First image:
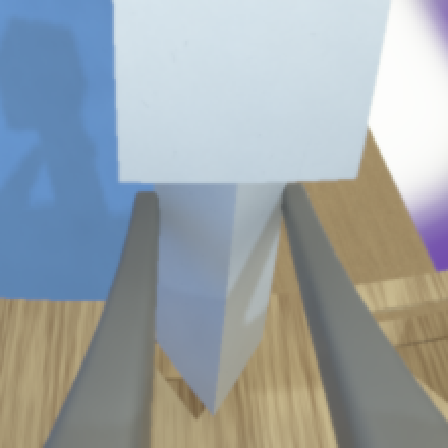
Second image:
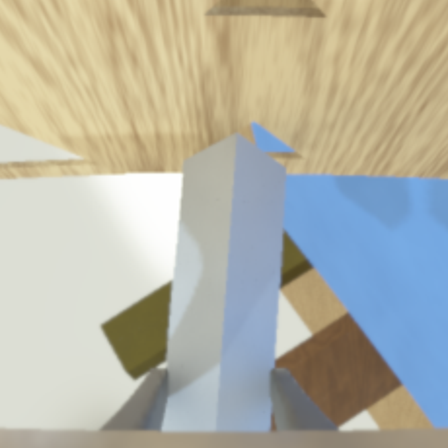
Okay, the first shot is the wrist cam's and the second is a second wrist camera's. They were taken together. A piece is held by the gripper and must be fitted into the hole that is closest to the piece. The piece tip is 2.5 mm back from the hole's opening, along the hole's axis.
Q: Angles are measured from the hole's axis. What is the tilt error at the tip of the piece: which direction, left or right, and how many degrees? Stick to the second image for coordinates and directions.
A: Right, 4°
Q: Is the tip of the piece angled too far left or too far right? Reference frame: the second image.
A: Too far right
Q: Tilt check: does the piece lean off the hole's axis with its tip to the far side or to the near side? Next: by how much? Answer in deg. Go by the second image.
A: Near side, 1 degree
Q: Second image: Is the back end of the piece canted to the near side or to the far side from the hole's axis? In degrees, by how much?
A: Far side, 1 degree
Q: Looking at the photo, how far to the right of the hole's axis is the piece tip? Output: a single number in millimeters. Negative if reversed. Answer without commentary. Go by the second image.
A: -4
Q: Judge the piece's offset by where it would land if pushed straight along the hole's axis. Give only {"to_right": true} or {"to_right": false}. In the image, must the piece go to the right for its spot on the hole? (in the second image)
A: {"to_right": true}
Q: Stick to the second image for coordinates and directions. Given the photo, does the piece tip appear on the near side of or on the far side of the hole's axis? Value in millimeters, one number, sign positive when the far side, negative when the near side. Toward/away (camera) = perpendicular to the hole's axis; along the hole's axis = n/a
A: -2
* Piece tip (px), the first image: (210, 365)
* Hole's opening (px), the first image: (194, 364)
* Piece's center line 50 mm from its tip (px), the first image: (222, 231)
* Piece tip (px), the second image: (235, 154)
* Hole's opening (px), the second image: (251, 146)
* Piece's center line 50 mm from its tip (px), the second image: (219, 376)
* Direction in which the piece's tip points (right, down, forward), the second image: [0.07, -0.99, 0.07]
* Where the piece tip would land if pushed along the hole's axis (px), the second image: (235, 144)
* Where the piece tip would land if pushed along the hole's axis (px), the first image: (210, 369)
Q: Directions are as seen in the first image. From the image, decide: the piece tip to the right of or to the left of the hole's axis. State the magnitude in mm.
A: Right, 4 mm
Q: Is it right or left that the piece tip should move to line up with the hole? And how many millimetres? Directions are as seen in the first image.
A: Left, 4 mm
